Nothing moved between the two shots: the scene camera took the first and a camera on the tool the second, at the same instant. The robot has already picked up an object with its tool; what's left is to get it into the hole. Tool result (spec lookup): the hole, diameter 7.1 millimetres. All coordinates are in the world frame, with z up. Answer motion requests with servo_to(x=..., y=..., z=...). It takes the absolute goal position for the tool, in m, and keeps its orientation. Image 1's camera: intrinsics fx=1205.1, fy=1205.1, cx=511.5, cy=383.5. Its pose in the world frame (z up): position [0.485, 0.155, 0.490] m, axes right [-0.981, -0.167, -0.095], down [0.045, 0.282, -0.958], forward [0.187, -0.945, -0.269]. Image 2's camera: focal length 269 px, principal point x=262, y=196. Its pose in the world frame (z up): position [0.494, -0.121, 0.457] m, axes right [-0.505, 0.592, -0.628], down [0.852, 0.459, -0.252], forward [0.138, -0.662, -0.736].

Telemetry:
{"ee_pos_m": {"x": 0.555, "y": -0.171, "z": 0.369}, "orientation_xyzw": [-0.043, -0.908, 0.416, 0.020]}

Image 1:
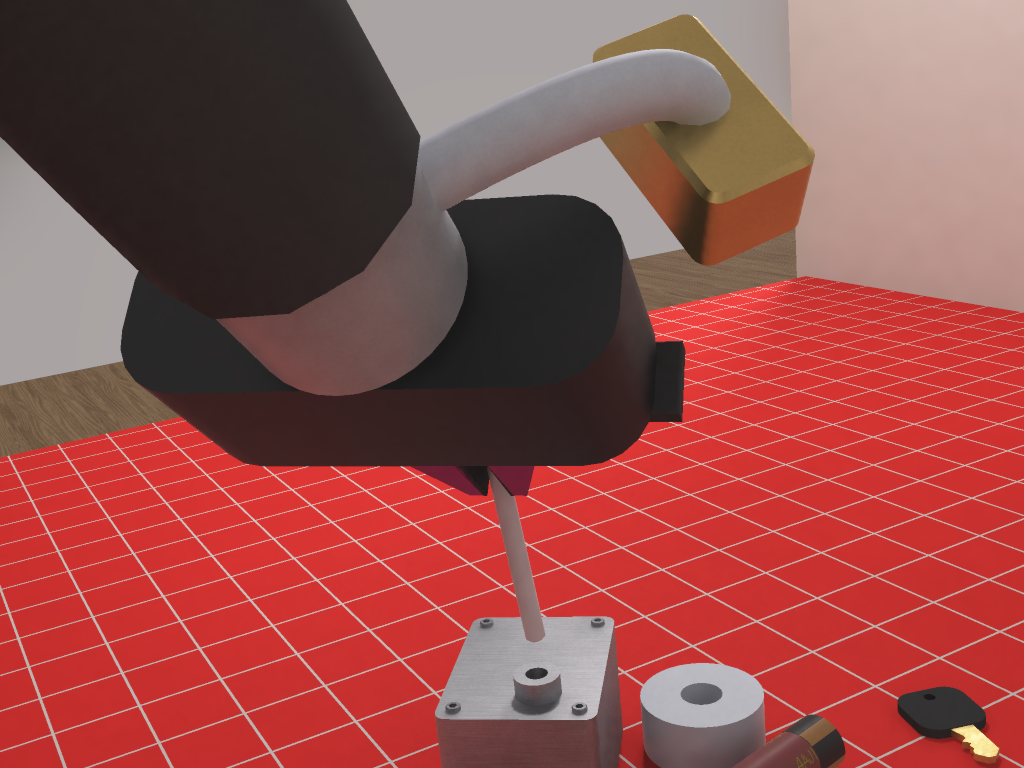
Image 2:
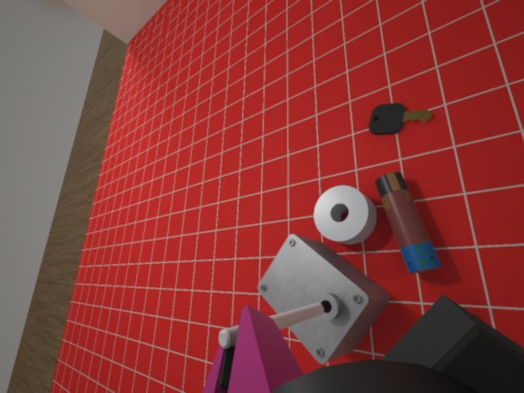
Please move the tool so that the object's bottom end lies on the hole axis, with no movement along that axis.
servo_to(x=0.556, y=-0.173, z=0.369)
